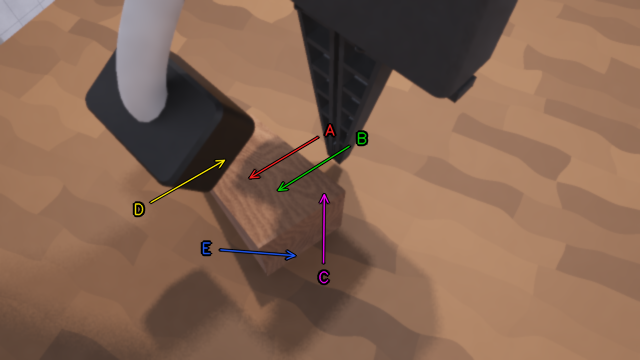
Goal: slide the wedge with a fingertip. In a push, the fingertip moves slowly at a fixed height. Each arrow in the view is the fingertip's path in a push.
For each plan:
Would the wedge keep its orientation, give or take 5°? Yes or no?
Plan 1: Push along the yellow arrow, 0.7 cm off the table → No
